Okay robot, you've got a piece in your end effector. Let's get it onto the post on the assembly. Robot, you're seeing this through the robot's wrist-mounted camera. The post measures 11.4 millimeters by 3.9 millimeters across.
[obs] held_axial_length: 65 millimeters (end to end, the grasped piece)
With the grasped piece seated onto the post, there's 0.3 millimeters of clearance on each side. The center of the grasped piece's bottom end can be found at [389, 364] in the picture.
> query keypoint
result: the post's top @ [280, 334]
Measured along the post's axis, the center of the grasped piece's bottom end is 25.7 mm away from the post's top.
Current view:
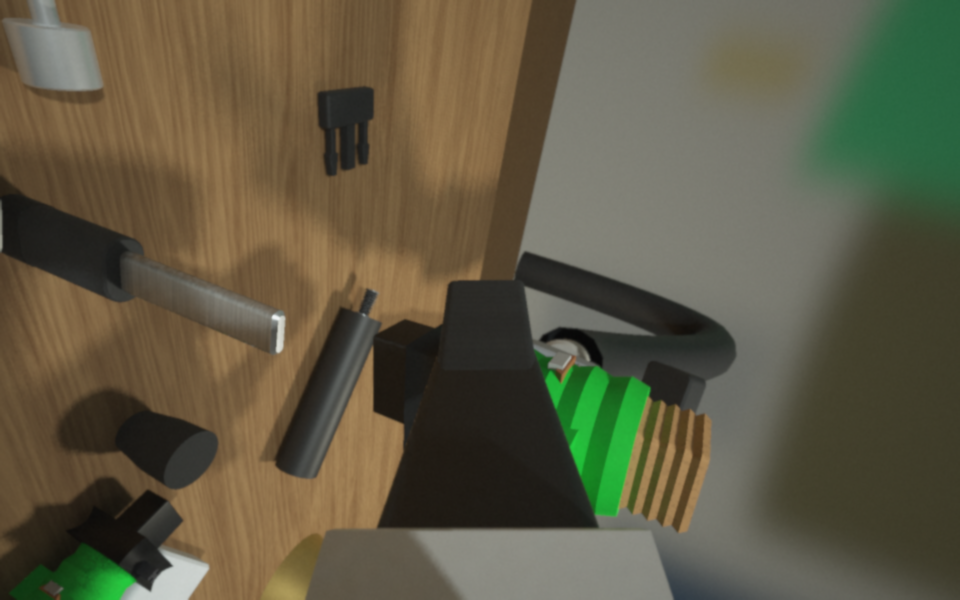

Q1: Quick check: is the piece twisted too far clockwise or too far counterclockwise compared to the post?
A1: counterclockwise
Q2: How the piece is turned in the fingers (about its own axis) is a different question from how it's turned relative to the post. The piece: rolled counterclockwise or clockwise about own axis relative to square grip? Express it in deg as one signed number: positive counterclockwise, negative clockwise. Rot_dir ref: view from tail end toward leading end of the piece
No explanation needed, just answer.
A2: -12
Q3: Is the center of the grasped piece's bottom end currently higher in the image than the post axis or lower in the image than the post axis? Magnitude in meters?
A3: Higher, 0.003 m
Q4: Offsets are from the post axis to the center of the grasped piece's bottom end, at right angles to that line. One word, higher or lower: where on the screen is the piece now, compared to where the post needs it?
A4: higher
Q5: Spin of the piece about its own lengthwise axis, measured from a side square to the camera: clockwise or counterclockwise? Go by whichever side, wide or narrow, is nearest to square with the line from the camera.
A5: Counterclockwise
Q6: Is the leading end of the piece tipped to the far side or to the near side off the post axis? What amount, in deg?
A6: Far side, 10°
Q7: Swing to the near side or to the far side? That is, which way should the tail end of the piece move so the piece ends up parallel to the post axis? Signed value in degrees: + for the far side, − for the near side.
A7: +10
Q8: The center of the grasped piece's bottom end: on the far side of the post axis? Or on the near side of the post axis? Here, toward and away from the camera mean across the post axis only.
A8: Far side
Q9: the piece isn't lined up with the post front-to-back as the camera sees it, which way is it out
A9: back, away from the camera
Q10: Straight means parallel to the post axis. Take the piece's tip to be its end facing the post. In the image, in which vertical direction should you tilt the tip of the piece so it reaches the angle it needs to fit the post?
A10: Up
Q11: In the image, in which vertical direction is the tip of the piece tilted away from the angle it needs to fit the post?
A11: Down
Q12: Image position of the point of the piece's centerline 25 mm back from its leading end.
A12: [488, 399]
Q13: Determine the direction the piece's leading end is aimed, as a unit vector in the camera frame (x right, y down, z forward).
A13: [-0.89, -0.23, 0.40]
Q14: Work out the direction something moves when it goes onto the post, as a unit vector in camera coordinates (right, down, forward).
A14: [-0.92, -0.31, 0.25]
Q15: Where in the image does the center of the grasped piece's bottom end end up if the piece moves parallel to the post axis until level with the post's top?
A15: [295, 327]
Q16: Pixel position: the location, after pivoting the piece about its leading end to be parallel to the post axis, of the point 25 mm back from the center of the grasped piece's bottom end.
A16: [491, 405]
